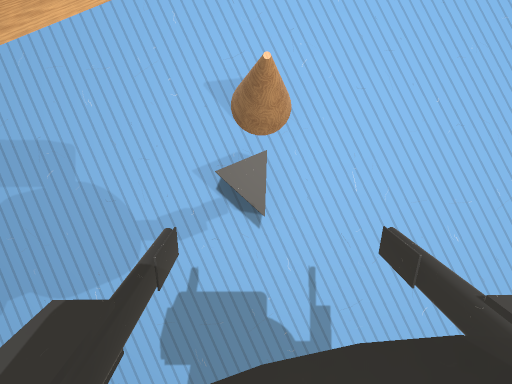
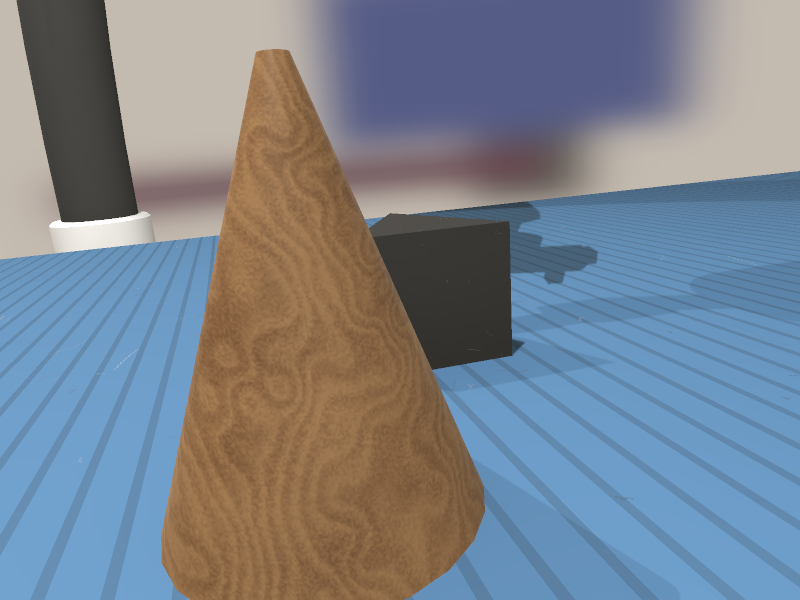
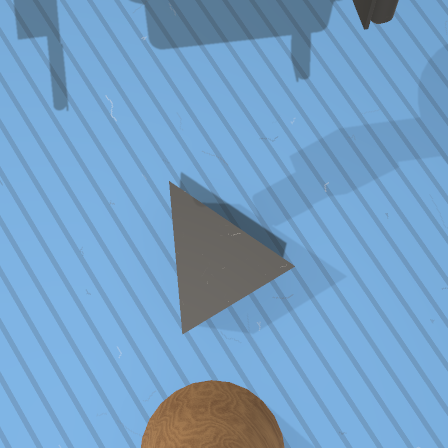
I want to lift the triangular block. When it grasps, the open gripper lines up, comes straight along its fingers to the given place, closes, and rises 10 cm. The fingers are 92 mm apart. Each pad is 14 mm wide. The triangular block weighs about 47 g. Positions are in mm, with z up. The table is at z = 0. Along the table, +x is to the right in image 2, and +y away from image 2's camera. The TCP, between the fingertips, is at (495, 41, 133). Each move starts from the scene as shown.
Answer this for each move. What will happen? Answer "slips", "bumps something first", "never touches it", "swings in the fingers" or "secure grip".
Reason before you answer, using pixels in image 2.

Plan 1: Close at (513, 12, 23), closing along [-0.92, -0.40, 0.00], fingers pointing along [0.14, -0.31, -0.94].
Open fingertips: (314, 298) and (552, 256)
Their height above the table: 23 mm
Way in: clear.
The fingers overlap it by 24 mm from their tips.
Width at the pads: 29 mm
Once gripped, the pads press on it about 25° from head-on.
Weight: about 47 g
Center of mass: (420, 288)
The pads can hold that.
Answer: secure grip

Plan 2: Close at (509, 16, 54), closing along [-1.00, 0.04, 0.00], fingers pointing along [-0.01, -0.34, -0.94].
Open fingertips: (293, 194) and (567, 174)
Their height above the table: 54 mm
Way in: clear.
Between the pads: nothing. They close 9 mm short of it.
Answer: never touches it

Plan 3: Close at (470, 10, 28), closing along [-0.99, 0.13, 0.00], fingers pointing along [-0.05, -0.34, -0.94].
Open fingertips: (191, 275) and (454, 264)
Their height above the table: 28 mm
Way in: a finger hits the triangular block at (453, 218).
Answer: bumps something first

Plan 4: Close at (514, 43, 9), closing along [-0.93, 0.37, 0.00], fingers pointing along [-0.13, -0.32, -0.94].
Open fingertips: (342, 287) and (561, 294)
Their height above the table: 9 mm
Way in: clear.
Between the pads: nothing. They close 9 mm to the side of it.
Answer: never touches it
